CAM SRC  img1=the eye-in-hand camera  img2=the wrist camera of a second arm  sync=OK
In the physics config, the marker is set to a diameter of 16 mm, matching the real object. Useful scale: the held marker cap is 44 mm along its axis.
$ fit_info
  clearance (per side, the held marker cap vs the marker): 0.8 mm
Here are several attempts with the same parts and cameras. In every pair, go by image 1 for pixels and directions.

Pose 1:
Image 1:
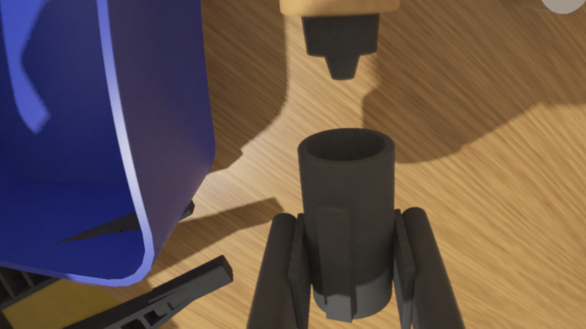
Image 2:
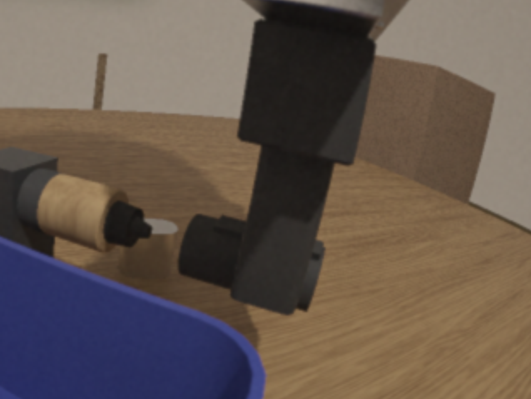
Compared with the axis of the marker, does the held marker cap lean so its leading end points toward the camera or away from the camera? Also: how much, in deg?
0 degrees
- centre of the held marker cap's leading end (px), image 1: (346, 144)
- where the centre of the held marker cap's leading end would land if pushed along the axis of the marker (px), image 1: (343, 77)

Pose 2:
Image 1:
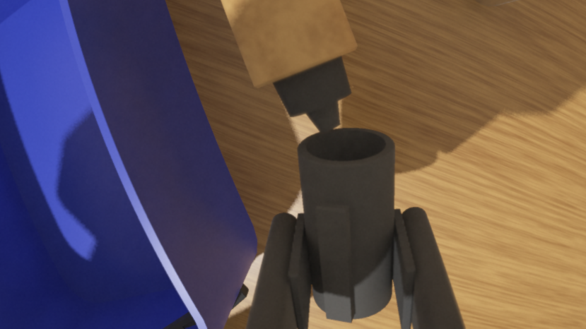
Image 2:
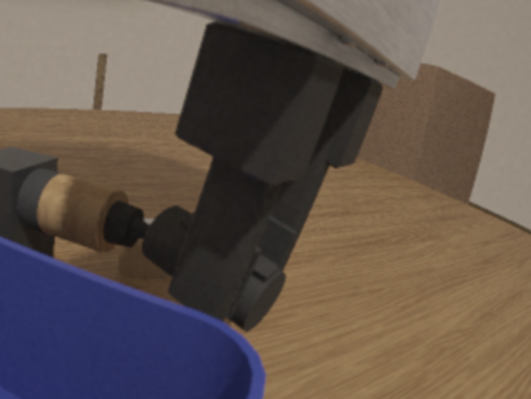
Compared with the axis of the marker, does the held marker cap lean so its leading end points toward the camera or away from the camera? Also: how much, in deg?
12 degrees toward
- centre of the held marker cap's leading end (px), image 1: (346, 144)
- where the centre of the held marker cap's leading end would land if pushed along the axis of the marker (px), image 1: (338, 125)

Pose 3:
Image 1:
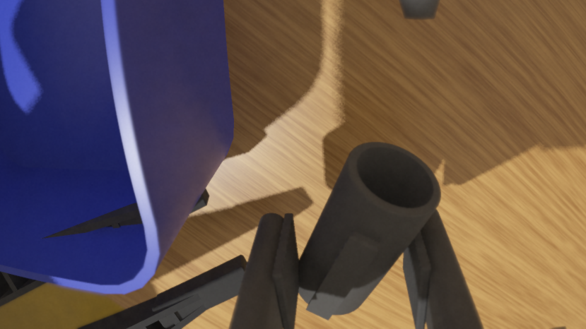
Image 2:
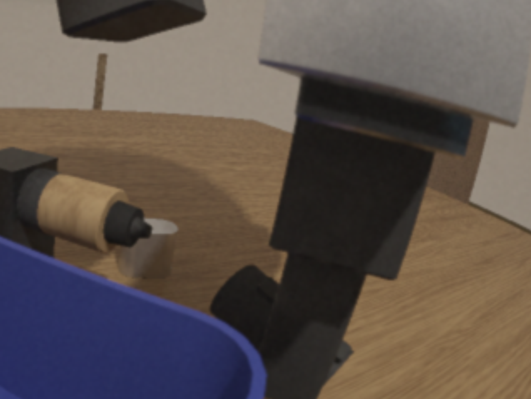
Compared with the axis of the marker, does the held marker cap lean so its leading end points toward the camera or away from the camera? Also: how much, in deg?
13 degrees toward
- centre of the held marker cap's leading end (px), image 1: (396, 175)
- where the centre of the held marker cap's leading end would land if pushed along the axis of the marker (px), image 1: (395, 13)

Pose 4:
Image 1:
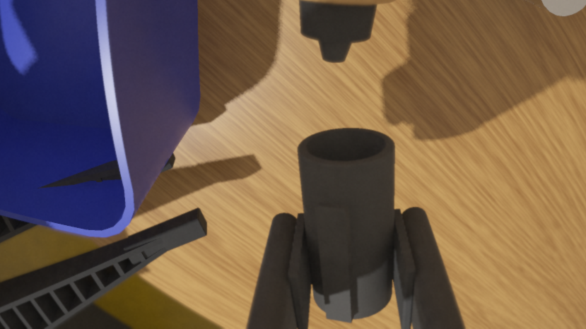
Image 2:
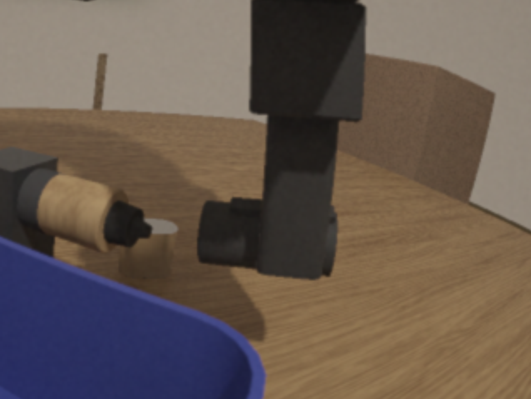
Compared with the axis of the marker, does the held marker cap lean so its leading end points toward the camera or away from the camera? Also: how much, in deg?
7 degrees away
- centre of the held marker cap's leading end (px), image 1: (346, 144)
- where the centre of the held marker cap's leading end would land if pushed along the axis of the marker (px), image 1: (352, 66)

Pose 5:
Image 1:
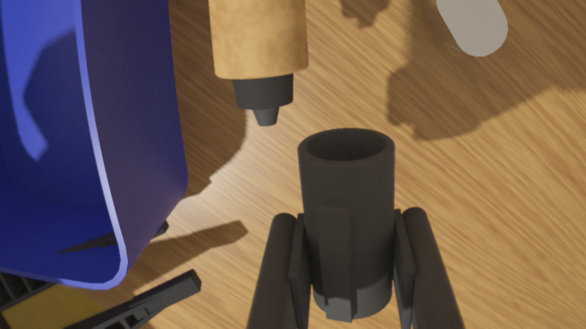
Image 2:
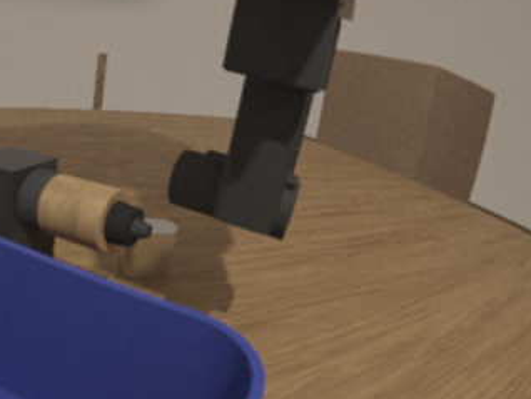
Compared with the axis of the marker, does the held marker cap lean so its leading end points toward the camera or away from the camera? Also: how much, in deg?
4 degrees toward
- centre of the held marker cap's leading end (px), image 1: (346, 144)
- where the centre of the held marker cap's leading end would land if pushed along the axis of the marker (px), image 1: (345, 139)
